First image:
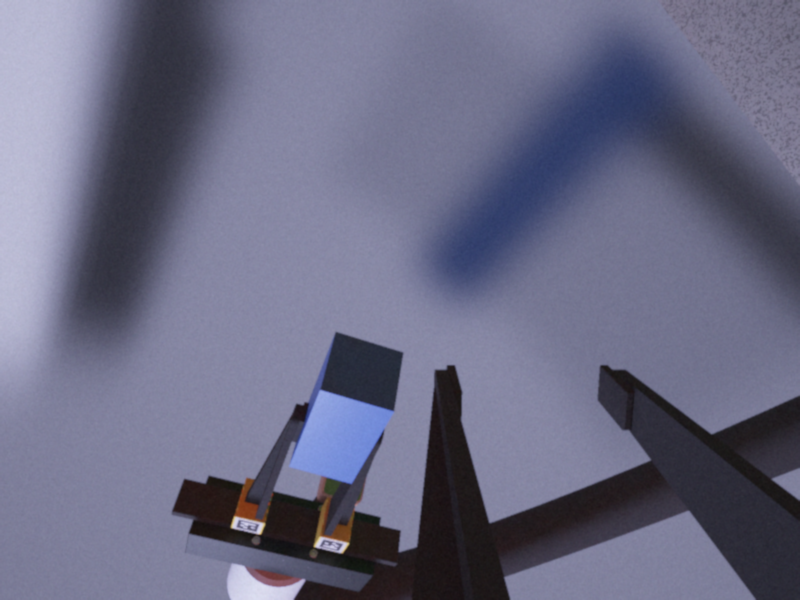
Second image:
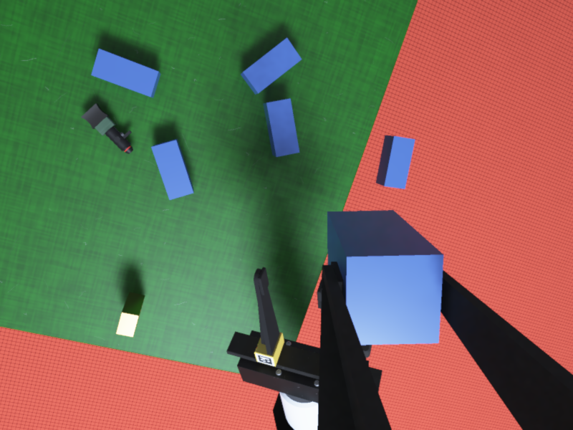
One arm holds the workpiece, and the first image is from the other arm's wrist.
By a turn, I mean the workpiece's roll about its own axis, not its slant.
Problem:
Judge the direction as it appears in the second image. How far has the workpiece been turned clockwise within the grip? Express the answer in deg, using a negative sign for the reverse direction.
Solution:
-1.4
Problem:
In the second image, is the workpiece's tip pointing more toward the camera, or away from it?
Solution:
away
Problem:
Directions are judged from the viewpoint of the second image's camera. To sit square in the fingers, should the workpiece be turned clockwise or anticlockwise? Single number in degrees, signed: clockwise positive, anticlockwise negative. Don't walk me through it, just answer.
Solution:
1.4
